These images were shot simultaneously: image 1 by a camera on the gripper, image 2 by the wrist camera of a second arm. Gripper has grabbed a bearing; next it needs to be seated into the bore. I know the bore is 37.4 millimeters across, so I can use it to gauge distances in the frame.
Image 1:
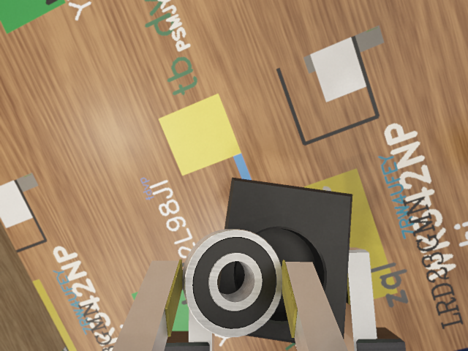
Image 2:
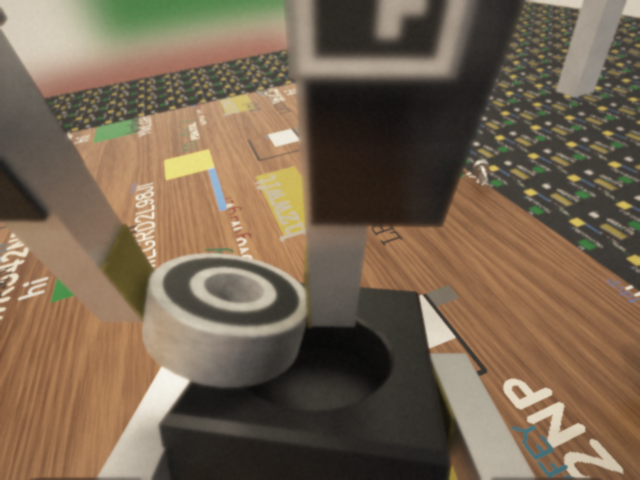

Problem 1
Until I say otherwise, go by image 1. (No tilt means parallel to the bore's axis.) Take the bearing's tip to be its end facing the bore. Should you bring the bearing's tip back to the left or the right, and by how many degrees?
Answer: The right, 15°

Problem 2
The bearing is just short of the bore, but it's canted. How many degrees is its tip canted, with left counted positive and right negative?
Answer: +15°

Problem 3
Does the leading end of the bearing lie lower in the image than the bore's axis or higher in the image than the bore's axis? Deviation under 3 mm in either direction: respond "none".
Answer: none
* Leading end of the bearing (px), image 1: (228, 275)
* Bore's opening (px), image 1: (280, 273)
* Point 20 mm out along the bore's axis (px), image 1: (289, 283)
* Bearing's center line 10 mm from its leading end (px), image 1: (234, 280)
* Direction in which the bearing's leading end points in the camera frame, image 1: [-0.25, 0.19, 0.95]
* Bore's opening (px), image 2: (314, 350)
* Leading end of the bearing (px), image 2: (225, 332)
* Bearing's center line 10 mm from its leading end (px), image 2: (232, 296)
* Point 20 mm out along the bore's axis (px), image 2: (314, 276)
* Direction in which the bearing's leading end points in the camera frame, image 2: [-0.26, 0.91, 0.32]
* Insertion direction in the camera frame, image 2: [0.00, 0.94, 0.33]
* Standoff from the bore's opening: 4.8 mm
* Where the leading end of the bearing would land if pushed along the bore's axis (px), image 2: (226, 348)
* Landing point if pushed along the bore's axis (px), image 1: (228, 273)
